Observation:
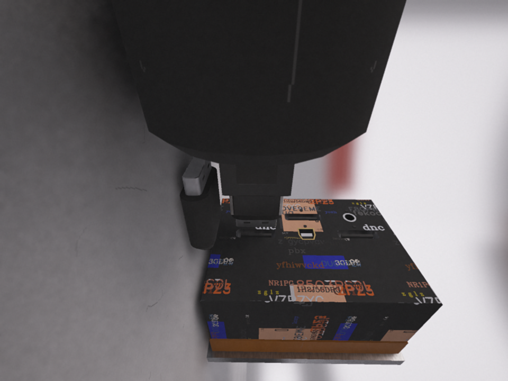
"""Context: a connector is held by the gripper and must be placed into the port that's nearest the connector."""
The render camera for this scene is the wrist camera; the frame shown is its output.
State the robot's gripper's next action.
It's lined up and straight, so slide it straight in.
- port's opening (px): [256, 233]
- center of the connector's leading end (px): [256, 223]
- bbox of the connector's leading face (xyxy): [236, 219, 276, 227]
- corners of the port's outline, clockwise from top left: [236, 229], [275, 229], [276, 237], [236, 237]
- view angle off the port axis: 43°
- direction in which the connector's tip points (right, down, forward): [0.00, 0.81, 0.58]
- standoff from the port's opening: 8 mm
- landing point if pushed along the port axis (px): [256, 233]
